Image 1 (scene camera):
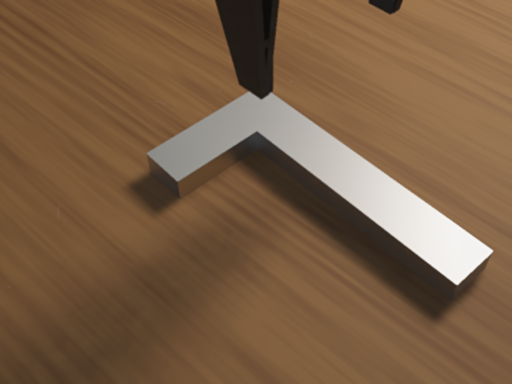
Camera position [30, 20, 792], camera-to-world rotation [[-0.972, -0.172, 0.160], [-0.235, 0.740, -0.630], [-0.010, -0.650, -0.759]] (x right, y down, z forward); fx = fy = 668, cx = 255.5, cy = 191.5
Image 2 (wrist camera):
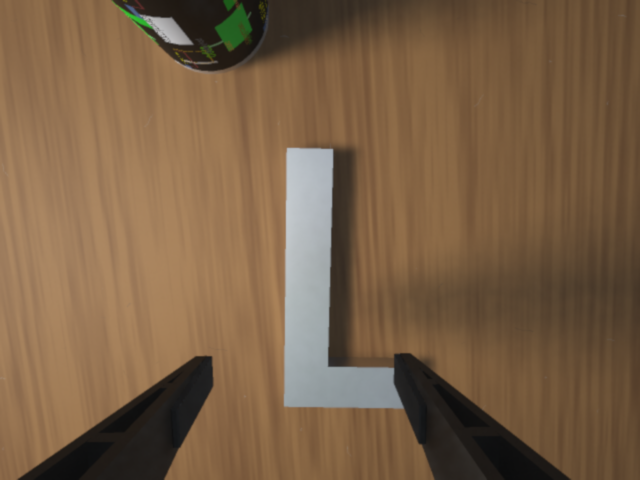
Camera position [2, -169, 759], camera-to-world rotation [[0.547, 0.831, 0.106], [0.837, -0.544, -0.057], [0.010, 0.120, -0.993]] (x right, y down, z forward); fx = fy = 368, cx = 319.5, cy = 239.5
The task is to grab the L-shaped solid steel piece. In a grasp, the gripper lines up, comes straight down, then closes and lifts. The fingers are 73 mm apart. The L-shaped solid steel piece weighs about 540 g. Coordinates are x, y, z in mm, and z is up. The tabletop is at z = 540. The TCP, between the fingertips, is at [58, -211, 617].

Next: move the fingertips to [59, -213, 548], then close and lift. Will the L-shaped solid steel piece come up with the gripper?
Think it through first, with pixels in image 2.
Open fingertips: [243, 317] and [367, 316]
Their height above the table: 8 mm
Way in: clear.
The fingers overlap it by 6 mm from their tips.
Width at the pads: 25 mm
Once gripped, the pads press on it head-on.
Weight: about 540 g
Center of mass: [323, 307], 11 mm horizontally from the middle of where it's gripped
The pads can hold that.
Answer: Yes
